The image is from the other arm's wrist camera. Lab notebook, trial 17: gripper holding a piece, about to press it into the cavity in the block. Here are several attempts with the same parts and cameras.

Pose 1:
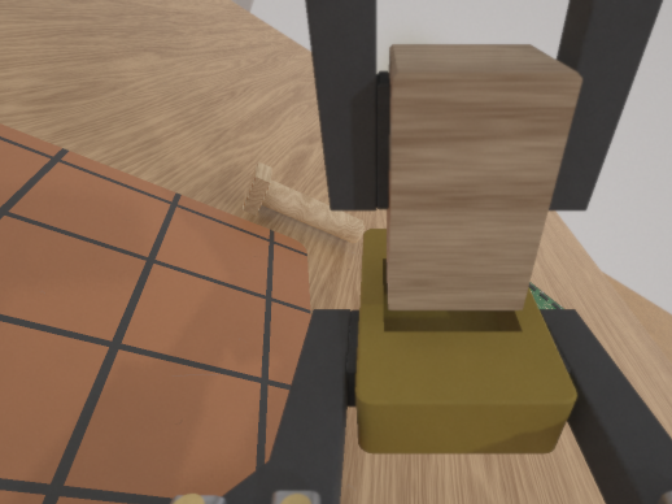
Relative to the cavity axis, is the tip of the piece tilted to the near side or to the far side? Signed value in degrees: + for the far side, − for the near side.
0

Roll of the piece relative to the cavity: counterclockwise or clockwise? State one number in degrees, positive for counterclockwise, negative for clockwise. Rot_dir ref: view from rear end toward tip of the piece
0

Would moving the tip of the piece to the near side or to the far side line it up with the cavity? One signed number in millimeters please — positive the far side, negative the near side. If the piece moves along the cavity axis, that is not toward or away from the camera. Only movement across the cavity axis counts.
0

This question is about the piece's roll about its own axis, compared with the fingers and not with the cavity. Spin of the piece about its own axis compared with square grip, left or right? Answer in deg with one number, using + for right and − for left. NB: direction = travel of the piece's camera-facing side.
0

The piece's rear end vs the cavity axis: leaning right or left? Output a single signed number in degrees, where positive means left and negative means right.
0

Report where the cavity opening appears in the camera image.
(445, 291)

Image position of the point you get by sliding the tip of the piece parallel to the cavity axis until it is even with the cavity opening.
(445, 291)

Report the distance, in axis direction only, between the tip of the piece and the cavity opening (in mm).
5 mm

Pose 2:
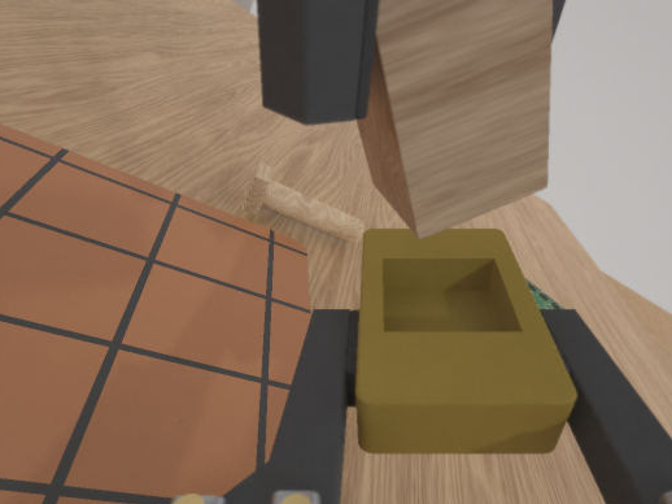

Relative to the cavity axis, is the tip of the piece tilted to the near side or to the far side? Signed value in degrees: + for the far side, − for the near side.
+7

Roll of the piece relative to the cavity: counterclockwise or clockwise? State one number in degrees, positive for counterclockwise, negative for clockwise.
+19

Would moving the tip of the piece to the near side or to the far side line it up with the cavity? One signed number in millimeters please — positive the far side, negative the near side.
-6

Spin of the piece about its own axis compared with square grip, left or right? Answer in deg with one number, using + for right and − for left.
-28

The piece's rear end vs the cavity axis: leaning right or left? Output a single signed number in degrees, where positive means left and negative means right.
+12

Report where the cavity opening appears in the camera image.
(445, 291)

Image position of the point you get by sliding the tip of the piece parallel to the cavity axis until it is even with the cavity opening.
(442, 276)

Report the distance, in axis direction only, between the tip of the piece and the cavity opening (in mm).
23 mm

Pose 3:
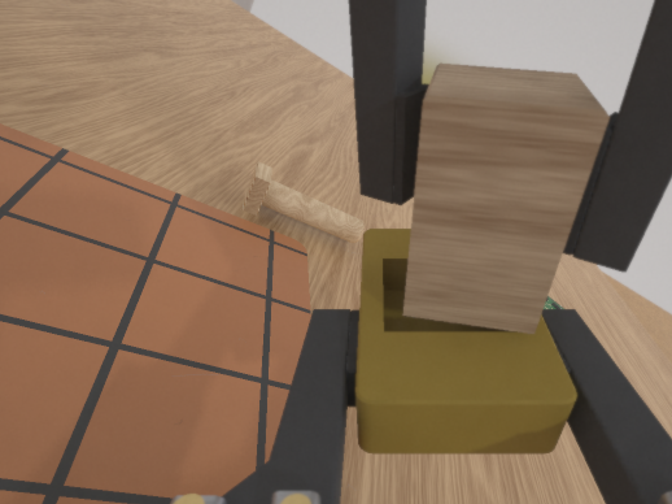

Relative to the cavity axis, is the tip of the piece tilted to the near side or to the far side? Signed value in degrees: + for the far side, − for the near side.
0

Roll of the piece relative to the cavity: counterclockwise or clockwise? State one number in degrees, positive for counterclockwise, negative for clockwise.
-10

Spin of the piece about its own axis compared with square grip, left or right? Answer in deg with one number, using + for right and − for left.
+24

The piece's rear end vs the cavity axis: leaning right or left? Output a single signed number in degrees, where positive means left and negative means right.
-2

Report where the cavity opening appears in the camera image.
(445, 291)

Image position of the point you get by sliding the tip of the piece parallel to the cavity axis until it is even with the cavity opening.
(468, 291)

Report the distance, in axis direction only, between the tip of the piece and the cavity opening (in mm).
1 mm

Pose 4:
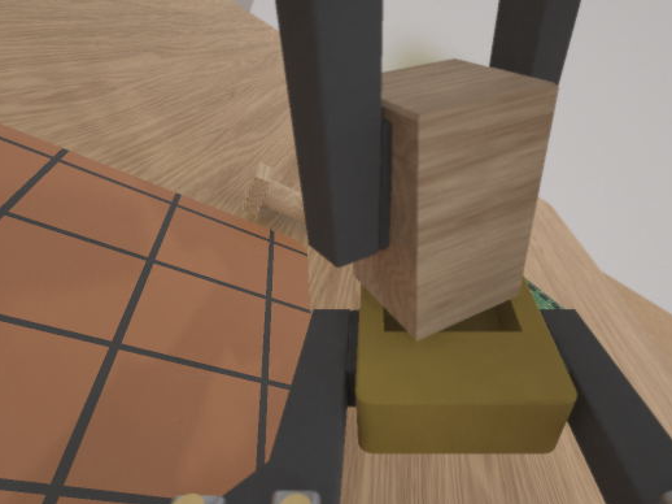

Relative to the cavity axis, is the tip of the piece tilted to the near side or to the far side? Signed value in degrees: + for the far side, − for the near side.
+2

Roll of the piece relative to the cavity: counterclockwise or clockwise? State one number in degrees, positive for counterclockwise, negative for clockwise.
+30

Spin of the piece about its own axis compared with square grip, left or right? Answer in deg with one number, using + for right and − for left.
-7

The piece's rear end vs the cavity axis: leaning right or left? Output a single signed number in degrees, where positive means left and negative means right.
+3

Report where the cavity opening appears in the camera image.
(445, 291)

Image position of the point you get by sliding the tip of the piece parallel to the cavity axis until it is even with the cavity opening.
(432, 290)

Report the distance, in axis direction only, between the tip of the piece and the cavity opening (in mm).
1 mm
